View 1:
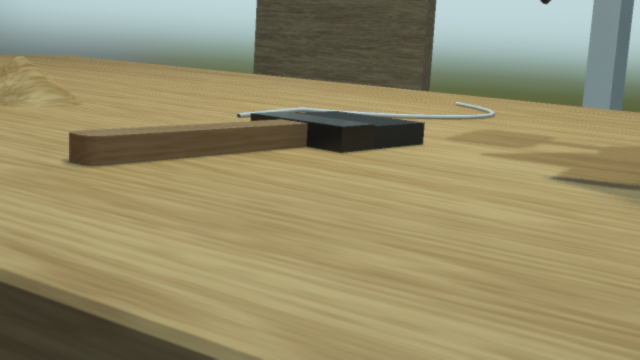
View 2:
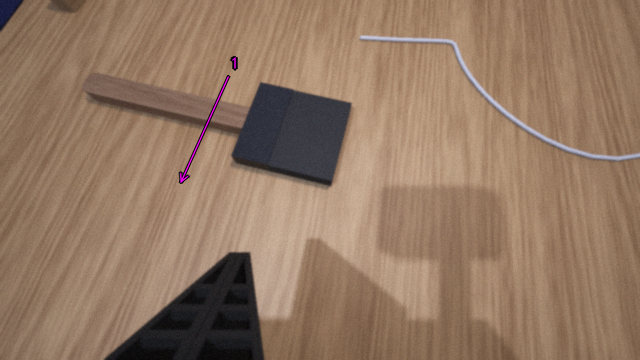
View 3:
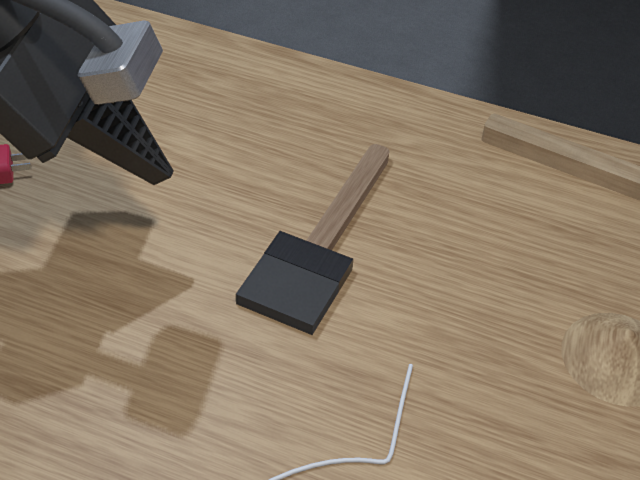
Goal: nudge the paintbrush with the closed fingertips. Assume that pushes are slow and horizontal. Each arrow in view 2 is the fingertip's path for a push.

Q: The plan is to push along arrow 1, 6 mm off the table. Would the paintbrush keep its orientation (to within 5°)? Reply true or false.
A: false
